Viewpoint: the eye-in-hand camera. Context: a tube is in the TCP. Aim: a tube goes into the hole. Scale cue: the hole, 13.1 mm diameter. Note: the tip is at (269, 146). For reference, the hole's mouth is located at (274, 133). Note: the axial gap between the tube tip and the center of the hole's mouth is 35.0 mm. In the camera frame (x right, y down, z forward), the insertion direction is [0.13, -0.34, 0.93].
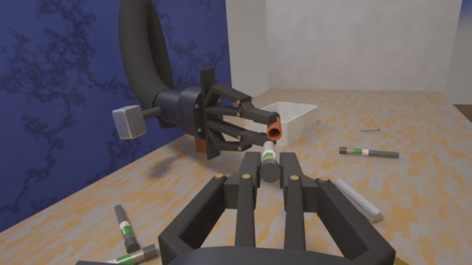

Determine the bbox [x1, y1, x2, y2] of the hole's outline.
[268, 128, 280, 139]

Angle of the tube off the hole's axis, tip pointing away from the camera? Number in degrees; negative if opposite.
+12

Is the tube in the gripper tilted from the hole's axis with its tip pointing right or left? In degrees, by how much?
left, 1 degree

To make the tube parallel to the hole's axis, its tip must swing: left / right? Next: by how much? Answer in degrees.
right, 1 degree

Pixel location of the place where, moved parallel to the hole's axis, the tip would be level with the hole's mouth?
(269, 133)

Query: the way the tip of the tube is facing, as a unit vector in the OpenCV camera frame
[0.12, -0.13, 0.98]

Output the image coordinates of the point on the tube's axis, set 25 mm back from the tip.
(269, 151)

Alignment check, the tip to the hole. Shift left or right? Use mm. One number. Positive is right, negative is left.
+5.6

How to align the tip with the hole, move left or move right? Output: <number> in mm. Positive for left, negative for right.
-5.6
